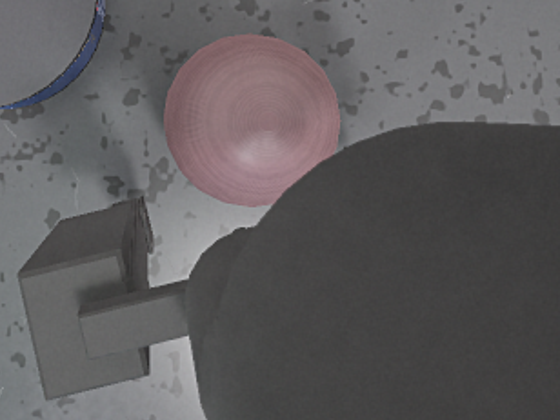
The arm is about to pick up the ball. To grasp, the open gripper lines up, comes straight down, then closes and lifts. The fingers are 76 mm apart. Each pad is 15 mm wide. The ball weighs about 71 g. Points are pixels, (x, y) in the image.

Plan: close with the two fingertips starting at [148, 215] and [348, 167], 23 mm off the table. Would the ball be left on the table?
Yes
